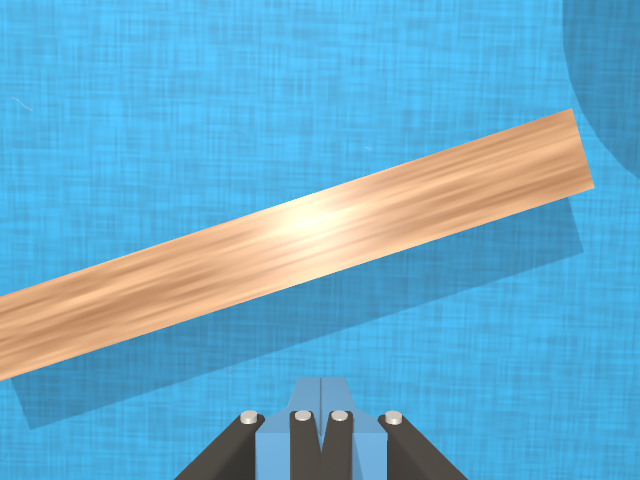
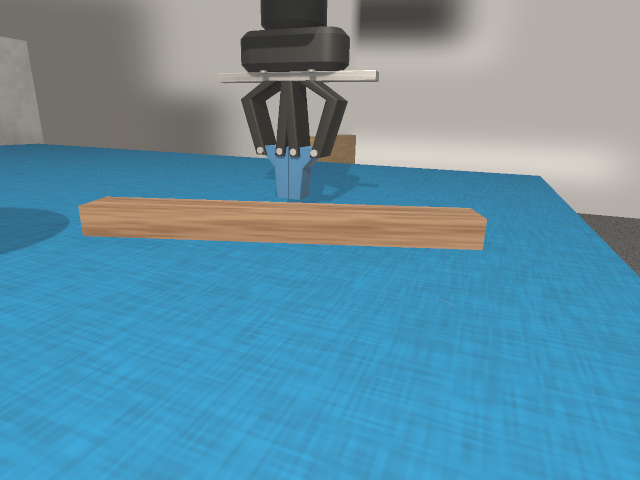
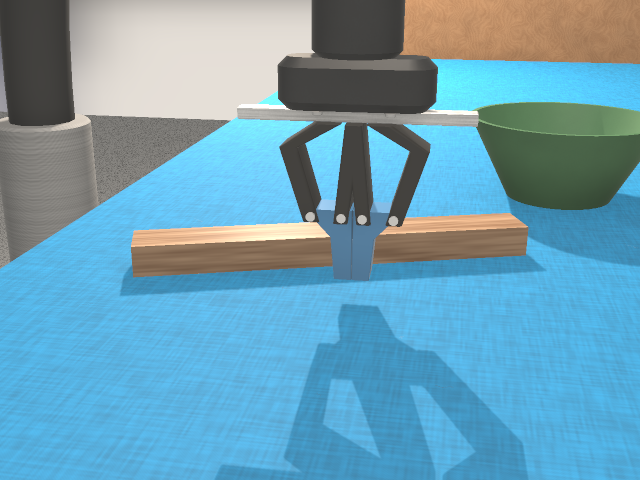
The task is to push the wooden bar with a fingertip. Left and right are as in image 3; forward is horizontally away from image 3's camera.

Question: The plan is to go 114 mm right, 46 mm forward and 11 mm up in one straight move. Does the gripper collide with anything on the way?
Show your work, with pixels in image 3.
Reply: Path of the gripper's tip: (353, 273) to (553, 225)
Height above the table: 13 mm to 24 mm
Nothing is in the way.
Answer: No.
